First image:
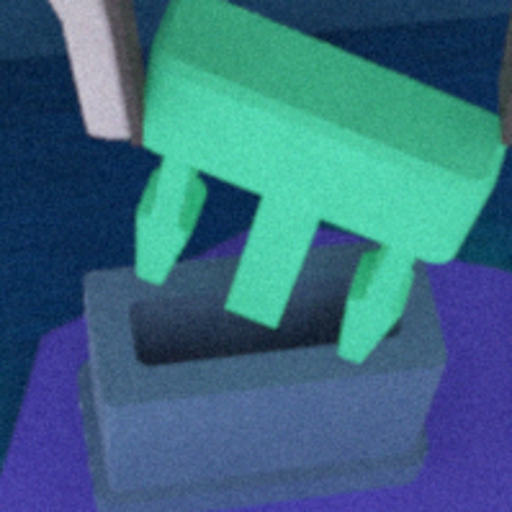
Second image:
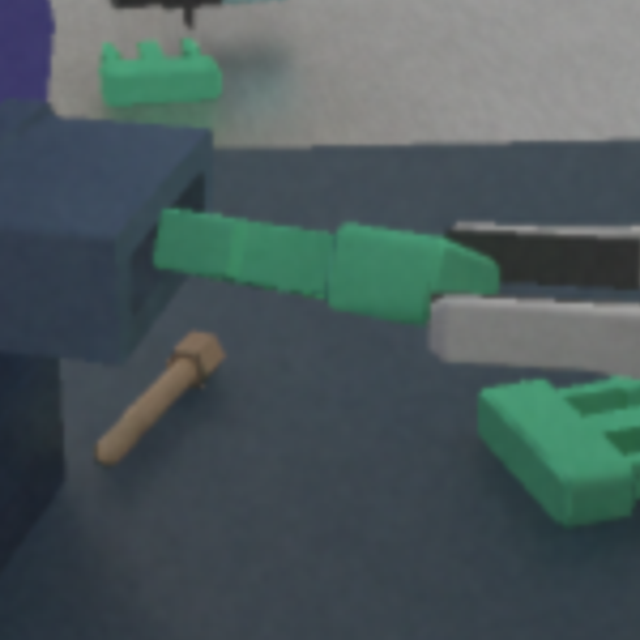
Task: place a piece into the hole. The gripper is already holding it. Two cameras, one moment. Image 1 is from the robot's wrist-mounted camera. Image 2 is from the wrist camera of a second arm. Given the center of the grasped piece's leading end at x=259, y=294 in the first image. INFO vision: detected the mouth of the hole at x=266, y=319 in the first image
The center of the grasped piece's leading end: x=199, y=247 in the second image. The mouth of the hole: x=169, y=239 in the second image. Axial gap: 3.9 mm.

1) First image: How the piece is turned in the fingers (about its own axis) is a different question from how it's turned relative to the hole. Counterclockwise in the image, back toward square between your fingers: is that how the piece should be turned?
Yes

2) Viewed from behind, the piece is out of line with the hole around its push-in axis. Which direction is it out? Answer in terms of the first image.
Clockwise

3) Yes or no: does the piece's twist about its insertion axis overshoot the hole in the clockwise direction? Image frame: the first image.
Yes

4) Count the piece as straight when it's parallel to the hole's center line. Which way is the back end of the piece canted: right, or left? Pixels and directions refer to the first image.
It's canted right.

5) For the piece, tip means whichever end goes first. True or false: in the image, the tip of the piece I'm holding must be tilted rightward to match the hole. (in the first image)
True

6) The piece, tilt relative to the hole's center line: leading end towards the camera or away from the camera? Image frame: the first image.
towards

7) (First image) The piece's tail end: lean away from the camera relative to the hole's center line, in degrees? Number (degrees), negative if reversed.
2.4
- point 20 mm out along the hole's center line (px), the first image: x=278, y=228
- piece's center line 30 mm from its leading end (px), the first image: x=316, y=140
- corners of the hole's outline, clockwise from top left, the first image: x=126, y=302, x=390, y=272, x=405, y=336, x=137, y=368
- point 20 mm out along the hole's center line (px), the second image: x=311, y=252
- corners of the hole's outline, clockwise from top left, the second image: x=203, y=166, x=204, y=224, x=131, y=320, x=128, y=256
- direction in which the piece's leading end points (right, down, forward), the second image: [-0.93, -0.13, 0.34]
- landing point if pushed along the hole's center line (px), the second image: x=172, y=245
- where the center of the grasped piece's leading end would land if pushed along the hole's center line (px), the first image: x=256, y=311

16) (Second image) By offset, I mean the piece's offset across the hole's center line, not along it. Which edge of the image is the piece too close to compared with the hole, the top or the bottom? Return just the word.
bottom

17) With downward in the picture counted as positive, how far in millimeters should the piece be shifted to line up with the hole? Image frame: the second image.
-0.8 mm
